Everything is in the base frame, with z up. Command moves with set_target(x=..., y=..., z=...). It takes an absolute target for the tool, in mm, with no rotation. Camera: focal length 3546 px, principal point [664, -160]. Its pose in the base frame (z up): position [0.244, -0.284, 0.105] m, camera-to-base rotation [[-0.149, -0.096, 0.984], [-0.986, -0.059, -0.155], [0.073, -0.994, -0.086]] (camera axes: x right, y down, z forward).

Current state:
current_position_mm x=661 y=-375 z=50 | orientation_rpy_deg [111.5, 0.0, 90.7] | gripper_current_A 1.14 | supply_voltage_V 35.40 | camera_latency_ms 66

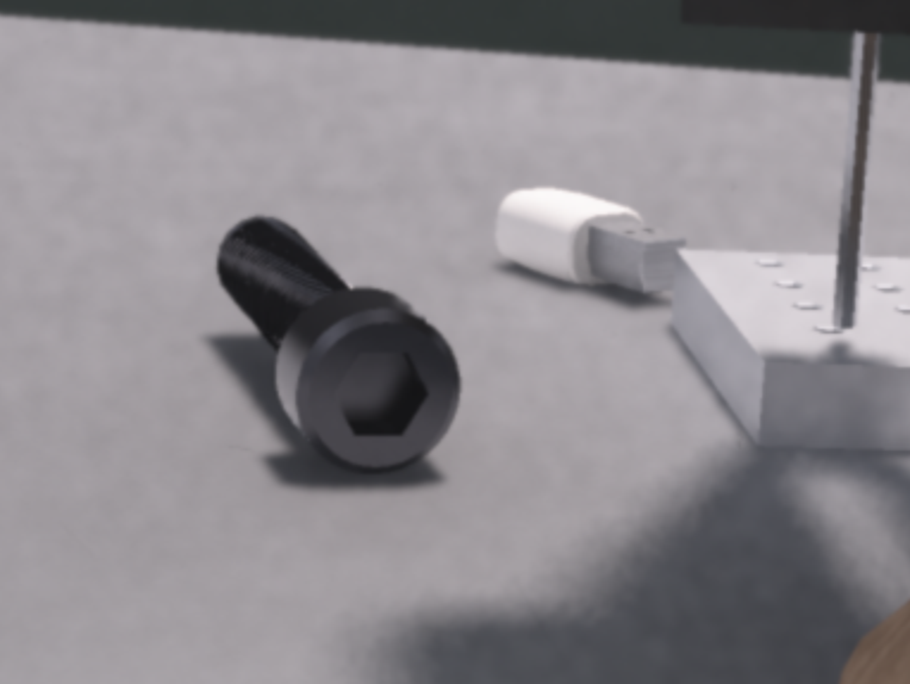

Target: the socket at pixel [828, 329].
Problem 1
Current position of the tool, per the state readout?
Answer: x=661 y=-375 z=50
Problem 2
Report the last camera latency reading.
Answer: 66 ms
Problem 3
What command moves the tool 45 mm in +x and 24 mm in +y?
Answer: set_target(x=706, y=-351, z=50)
